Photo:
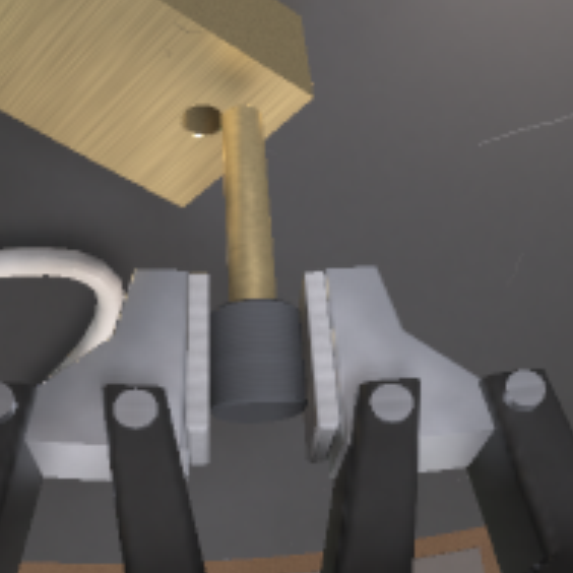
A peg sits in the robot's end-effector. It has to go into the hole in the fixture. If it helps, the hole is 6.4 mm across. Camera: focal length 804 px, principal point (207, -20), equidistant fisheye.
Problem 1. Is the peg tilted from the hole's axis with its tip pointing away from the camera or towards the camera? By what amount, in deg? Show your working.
If it were straight, the peg would be seen about 43° from end-on
It's seen about 55° from end-on
Its tail end leans 55 - 43 = 12° away from the camera, so its tip points towards the camera
So: towards, 12°

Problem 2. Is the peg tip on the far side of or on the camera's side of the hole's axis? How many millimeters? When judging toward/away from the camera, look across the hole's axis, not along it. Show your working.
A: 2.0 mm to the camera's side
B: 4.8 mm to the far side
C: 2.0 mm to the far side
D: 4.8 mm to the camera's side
Tip at (241, 115), hole at (202, 121)
Gap along the axis ≈ 4.0 mm
Pushed straight in, it lands at (241, 97)
Its miss has a component of 23.1 px towards the camera
Scale that way ≈ 4.86 px/mm
Offset = 23.1 / 4.86 = 4.8 mm
So: D

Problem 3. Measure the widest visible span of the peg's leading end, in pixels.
41 px

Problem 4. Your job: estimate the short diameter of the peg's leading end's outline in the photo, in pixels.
23 px

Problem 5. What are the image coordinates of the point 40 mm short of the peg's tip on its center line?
(257, 383)

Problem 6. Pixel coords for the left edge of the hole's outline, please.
(181, 121)

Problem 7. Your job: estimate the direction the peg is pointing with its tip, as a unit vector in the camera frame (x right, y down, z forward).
[-0.02, -0.71, 0.71]

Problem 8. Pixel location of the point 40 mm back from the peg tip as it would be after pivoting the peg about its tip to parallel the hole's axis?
(252, 357)

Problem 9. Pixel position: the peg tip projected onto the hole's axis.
(202, 139)
